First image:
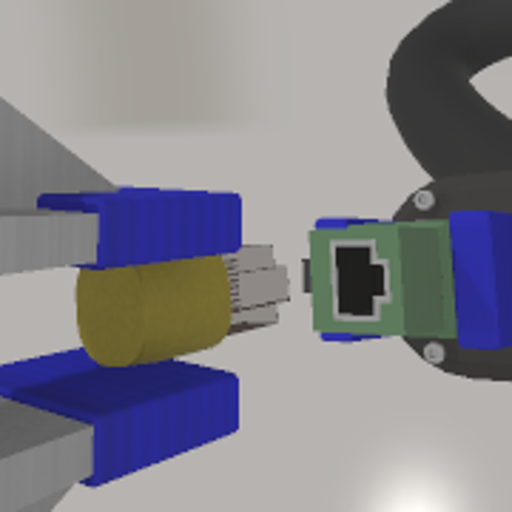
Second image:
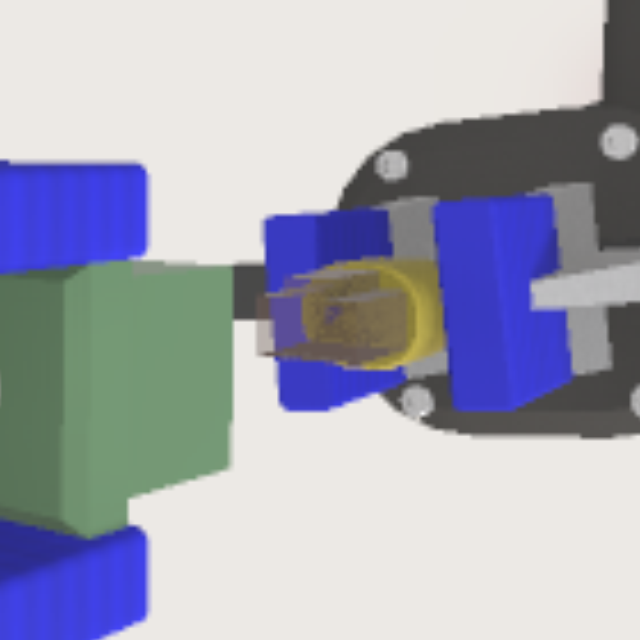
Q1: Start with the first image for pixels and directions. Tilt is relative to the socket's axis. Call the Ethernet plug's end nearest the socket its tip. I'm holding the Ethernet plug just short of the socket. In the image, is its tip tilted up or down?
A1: Up

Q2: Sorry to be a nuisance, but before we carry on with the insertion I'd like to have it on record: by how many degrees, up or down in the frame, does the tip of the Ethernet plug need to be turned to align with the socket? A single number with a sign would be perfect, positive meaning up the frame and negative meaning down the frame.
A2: -5°
